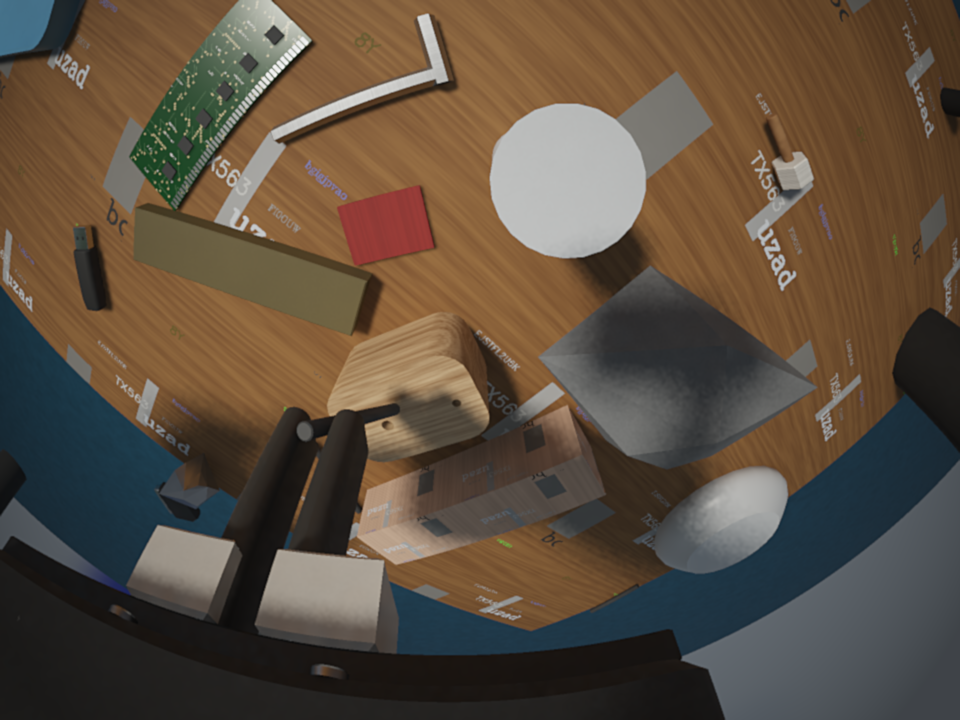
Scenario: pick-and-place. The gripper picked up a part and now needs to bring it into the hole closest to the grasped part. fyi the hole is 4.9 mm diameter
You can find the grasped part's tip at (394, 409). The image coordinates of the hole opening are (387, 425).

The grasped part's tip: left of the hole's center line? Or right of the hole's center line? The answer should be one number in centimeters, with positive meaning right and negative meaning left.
0.11
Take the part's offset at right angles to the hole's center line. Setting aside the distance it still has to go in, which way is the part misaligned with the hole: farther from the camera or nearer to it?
Nearer
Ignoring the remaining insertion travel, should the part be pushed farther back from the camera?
Yes.
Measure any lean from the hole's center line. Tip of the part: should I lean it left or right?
Left.
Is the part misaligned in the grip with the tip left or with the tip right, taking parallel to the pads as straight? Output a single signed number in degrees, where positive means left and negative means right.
-13
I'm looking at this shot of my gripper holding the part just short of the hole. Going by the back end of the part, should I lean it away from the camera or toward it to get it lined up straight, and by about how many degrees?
Away from the camera, 30°
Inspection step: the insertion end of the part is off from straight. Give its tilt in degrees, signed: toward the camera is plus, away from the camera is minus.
-30°
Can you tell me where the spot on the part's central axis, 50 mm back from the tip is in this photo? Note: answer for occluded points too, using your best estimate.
(323, 426)
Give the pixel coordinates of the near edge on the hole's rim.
(388, 420)
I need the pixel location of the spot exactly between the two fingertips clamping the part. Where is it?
(326, 433)
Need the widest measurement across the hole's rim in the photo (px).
13 px
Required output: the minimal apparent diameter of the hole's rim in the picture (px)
9 px
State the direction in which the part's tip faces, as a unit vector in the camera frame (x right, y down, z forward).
[0.15, 0.03, 0.99]
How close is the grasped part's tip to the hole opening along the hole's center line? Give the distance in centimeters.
0.13 cm
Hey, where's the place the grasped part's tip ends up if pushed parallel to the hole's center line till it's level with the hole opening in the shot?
(395, 407)
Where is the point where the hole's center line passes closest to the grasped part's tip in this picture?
(387, 427)
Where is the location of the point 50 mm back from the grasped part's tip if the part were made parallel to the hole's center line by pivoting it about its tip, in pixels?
(369, 524)
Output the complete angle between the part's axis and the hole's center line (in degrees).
35°
